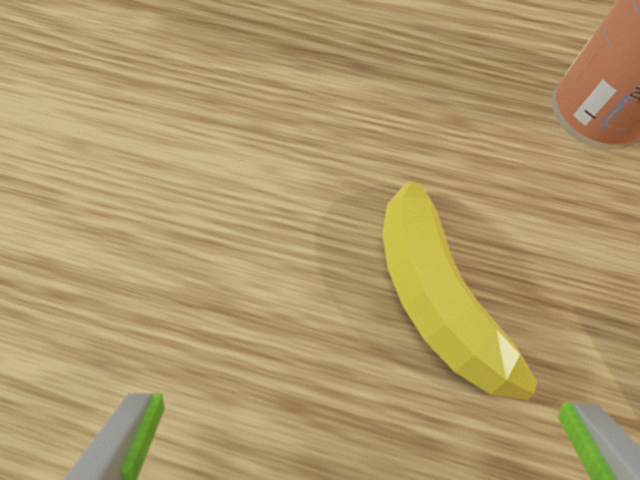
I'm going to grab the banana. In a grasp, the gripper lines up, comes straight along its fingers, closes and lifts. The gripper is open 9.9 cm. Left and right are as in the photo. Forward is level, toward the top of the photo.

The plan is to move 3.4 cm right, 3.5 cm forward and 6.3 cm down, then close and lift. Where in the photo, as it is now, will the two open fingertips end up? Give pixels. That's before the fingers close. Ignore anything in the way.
(308, 315) and (552, 320)

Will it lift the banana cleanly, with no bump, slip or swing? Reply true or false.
false

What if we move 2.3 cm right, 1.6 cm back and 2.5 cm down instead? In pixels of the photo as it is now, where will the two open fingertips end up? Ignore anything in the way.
(265, 461) and (608, 469)

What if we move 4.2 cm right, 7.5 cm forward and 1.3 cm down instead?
(328, 168) and (622, 173)

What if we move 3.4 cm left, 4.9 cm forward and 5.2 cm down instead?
(133, 275) and (385, 280)

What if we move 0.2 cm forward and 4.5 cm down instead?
(206, 398) and (494, 405)

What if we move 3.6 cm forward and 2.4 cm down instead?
(201, 288) and (502, 294)

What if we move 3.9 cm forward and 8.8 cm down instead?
(235, 319) and (450, 323)

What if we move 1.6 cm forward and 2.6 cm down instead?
(196, 351) and (509, 358)
